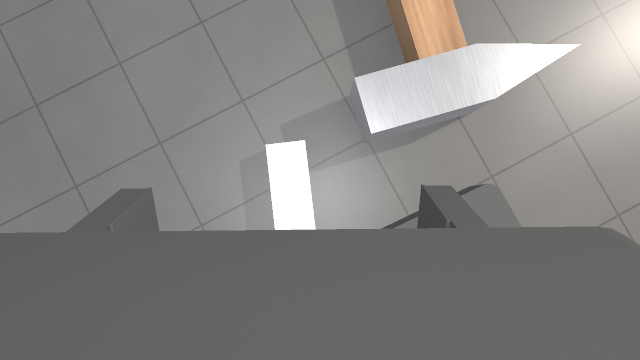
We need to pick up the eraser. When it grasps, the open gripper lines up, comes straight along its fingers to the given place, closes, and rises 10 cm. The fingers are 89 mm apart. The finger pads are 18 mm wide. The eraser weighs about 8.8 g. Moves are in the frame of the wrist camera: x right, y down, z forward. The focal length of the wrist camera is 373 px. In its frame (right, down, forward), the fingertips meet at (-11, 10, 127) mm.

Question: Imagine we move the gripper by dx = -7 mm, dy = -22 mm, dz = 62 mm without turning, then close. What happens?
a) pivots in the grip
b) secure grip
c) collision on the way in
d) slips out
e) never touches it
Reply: b

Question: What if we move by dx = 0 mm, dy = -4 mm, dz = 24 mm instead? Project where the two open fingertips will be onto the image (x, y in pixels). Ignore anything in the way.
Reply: (182, 197) and (403, 195)

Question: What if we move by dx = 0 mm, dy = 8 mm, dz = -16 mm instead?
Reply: (133, 242) and (432, 239)
